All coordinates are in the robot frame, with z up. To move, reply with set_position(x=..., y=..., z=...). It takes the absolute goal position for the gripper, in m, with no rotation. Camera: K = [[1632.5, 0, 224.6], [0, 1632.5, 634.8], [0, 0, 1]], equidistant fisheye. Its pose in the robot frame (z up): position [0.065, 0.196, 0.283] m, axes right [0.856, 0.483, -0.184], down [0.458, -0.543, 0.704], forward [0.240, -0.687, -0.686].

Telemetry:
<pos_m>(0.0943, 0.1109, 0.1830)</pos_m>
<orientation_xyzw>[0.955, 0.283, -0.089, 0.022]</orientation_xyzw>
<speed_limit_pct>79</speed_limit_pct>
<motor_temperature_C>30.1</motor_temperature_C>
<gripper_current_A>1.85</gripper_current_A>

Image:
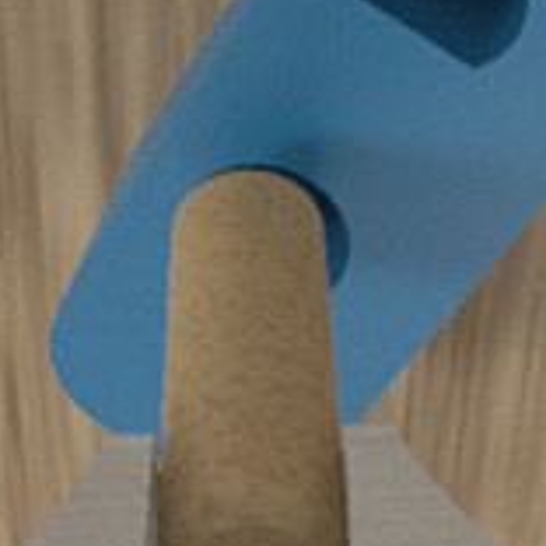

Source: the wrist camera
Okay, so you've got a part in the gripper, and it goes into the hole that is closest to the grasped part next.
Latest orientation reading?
[0.955, 0.283, -0.089, 0.022]

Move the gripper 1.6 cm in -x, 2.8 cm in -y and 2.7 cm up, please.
set_position(x=0.0783, y=0.0829, z=0.2100)

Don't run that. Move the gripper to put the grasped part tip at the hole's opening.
set_position(x=0.0977, y=0.1060, z=0.1762)
